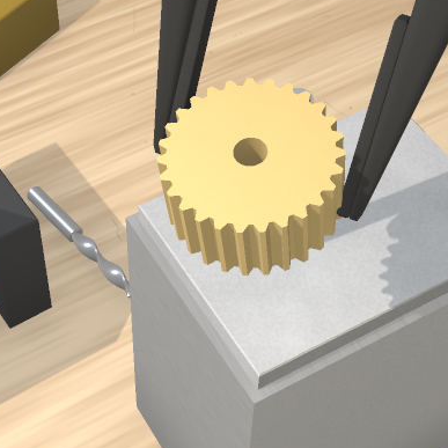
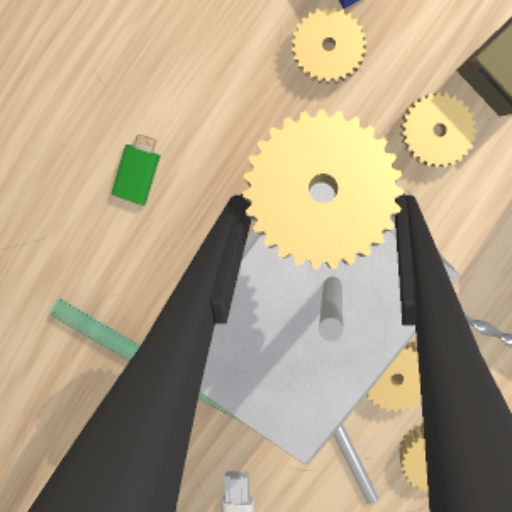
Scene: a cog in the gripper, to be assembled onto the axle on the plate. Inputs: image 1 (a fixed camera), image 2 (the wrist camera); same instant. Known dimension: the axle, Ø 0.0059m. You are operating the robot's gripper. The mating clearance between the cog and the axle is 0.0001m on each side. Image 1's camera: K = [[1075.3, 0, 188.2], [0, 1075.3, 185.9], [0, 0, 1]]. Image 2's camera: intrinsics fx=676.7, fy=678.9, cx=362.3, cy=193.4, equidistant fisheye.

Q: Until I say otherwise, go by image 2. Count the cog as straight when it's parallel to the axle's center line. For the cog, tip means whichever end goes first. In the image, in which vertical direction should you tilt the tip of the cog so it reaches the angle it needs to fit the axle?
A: Up
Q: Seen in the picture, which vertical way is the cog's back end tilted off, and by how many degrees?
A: Up, 10.0°
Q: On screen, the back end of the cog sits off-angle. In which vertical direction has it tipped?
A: Up
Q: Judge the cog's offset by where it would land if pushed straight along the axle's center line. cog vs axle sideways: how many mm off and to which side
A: 1.9 mm, left
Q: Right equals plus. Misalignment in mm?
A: -1.9 mm
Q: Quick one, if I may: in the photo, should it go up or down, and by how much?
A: Down, 32.4 mm
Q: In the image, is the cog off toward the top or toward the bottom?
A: Top
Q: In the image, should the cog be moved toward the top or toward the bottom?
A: Bottom
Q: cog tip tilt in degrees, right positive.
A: -2.8
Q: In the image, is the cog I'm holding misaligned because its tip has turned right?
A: No
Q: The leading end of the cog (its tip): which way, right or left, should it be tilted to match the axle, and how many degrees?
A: Right, 2.8°
